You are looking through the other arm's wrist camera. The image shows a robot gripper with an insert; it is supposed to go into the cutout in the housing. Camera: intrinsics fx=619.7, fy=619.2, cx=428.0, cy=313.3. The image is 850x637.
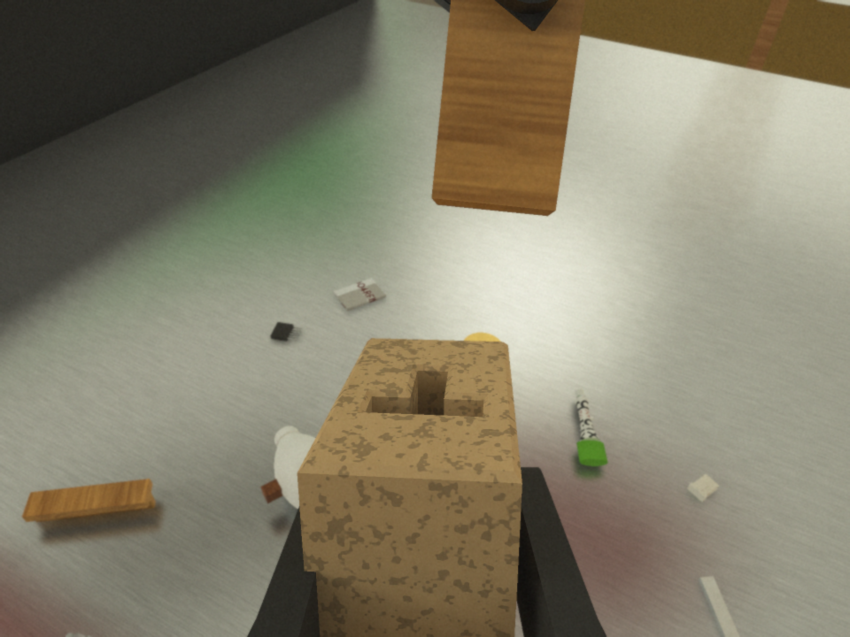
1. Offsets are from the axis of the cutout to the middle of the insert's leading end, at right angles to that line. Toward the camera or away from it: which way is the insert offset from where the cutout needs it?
Away
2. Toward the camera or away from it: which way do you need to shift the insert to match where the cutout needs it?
Toward
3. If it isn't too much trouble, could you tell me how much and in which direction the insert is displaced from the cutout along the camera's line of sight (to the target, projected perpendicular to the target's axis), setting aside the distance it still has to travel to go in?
3.9 mm away from the camera
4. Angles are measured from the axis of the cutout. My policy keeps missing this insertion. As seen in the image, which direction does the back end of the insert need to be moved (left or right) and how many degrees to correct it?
Left, 5 degrees
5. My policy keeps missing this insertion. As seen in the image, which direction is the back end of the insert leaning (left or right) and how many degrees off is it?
Right, 5 degrees
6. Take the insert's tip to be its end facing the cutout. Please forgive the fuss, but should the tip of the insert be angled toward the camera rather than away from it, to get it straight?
No
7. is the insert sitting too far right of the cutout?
yes
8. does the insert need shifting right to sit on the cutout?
no
